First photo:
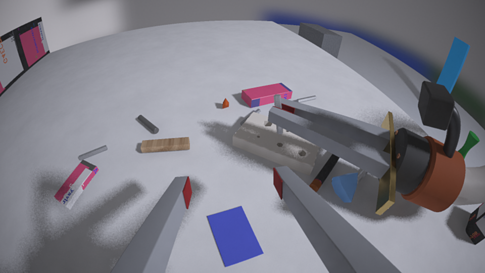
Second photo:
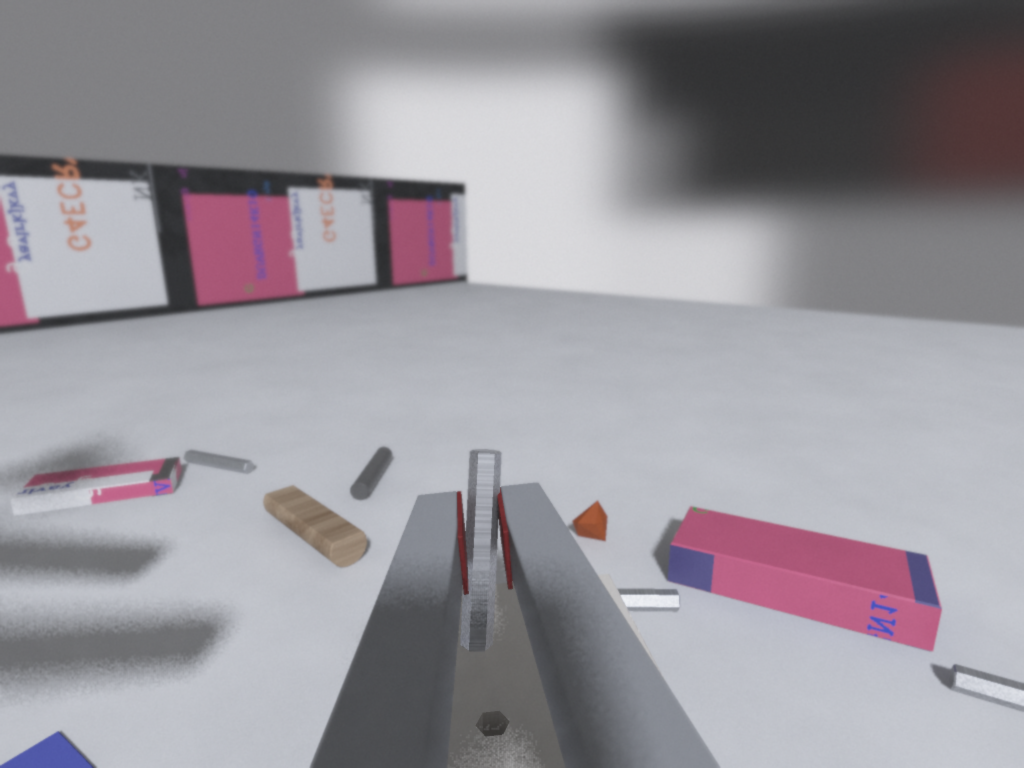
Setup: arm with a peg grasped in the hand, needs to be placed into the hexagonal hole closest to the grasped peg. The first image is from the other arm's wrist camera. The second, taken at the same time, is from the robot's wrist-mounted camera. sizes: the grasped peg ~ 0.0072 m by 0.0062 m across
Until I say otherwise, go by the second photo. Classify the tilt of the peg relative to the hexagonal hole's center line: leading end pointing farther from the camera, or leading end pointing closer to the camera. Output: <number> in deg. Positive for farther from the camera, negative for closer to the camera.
-16
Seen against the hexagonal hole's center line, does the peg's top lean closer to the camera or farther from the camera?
farther
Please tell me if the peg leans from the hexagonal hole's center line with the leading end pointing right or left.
left
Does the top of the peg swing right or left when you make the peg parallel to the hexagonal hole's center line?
left
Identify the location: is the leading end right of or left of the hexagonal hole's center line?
left
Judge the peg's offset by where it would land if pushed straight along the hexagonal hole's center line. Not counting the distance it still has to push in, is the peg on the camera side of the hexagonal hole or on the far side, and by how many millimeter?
On the far side, 2 mm.
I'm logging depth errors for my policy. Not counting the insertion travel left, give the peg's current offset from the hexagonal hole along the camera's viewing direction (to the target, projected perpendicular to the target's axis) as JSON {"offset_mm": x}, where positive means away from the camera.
{"offset_mm": 2}
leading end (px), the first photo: (280, 133)
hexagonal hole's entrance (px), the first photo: (279, 144)
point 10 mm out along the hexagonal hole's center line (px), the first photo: (281, 138)
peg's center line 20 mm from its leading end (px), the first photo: (278, 116)
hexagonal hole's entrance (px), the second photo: (492, 723)
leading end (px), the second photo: (476, 646)
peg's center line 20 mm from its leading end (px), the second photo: (480, 555)
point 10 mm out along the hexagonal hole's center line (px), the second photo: (492, 686)
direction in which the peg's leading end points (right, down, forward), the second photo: [-0.05, 1.00, -0.02]
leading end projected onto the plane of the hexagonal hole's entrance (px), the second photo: (478, 716)
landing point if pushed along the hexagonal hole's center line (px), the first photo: (277, 145)
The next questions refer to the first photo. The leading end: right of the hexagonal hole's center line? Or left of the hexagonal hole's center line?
left
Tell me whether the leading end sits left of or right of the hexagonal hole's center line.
left
